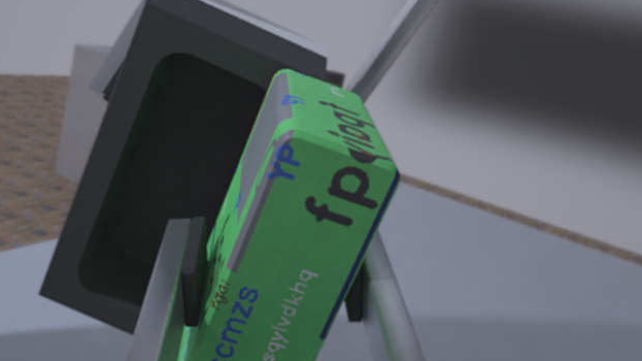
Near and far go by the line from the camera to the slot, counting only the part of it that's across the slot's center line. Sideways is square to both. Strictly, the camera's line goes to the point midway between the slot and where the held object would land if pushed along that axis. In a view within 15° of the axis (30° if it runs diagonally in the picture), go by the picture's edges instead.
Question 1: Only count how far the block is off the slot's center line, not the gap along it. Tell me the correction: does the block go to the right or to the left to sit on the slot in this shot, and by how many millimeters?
To the left, 20 millimeters
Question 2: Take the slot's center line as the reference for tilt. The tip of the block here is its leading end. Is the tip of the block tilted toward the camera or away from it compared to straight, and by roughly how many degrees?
Away from the camera, 3°
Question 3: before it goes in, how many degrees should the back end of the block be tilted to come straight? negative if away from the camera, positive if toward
-3°
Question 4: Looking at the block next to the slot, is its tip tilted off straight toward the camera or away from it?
Its tip is tilted off away from the camera.
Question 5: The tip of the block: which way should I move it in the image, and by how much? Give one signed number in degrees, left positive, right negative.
-6°
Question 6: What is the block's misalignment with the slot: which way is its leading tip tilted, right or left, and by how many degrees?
Left, 6 degrees
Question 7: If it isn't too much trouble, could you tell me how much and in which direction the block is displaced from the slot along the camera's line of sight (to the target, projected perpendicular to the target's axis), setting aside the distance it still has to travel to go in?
9 mm toward the camera
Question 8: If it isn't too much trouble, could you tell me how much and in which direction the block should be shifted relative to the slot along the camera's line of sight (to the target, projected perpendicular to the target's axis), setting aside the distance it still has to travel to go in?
9 mm away from the camera
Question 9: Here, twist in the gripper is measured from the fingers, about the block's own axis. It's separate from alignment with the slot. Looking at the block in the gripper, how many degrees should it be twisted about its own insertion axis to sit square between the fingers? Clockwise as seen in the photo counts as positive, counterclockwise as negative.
-22°
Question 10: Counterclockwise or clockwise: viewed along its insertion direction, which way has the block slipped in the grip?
It has slipped clockwise in the grip.
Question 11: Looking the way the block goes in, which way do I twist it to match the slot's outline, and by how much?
Clockwise, 3°
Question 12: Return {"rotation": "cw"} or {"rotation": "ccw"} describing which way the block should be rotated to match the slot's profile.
{"rotation": "cw"}
